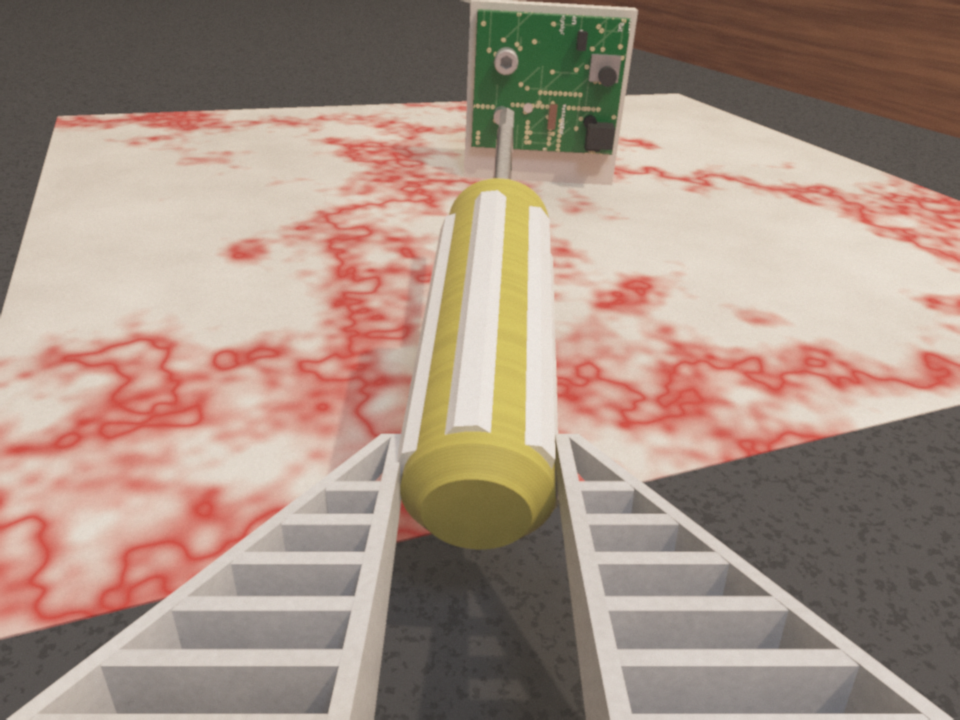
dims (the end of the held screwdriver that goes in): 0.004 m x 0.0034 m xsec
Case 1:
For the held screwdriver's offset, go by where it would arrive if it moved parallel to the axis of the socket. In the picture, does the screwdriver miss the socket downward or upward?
It misses upward in the picture.
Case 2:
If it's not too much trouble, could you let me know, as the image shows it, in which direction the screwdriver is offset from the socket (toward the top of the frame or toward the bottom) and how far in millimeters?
Toward the top of the frame, 2.2 mm
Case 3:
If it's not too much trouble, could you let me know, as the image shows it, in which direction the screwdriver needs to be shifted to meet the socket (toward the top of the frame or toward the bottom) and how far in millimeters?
Toward the bottom of the frame, 2.2 mm
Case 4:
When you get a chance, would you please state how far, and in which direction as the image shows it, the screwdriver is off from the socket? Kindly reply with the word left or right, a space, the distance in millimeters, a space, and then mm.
left 1.1 mm
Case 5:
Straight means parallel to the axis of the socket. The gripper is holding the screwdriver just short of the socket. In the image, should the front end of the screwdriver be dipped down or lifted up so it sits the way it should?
down
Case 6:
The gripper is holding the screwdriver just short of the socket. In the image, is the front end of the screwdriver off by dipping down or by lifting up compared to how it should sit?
up
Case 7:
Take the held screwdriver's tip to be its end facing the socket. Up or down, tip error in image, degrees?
Up 9.3°
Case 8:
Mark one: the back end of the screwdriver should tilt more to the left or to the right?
right
